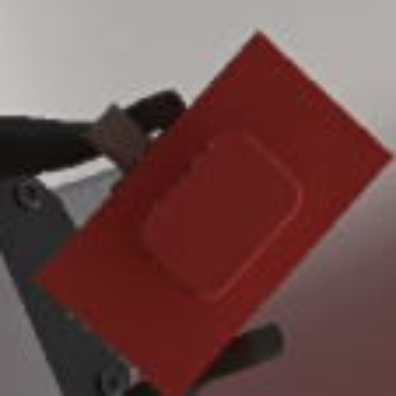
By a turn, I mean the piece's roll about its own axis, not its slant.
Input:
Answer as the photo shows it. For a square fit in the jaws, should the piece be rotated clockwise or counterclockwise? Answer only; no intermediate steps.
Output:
Clockwise
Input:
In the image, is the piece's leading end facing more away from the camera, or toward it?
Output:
Toward
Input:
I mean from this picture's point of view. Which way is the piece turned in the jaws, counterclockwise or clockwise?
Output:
Counterclockwise
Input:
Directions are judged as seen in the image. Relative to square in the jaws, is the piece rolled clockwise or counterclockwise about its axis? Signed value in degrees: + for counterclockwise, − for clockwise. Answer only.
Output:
25
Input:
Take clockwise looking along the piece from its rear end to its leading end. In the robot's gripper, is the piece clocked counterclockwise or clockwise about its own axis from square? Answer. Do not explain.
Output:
Clockwise
